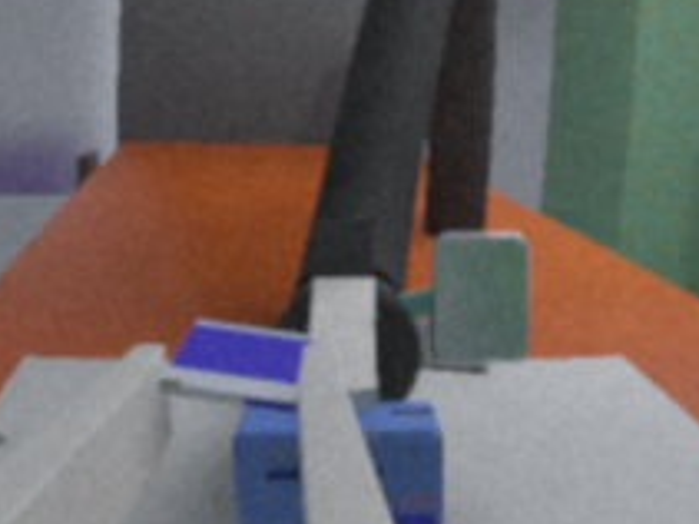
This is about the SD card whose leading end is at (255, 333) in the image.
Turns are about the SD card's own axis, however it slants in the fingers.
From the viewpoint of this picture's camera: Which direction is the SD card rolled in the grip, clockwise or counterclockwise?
clockwise
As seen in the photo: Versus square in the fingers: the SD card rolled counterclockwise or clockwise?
clockwise
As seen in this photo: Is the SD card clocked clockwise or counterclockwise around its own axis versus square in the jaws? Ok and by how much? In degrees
clockwise, 9 degrees
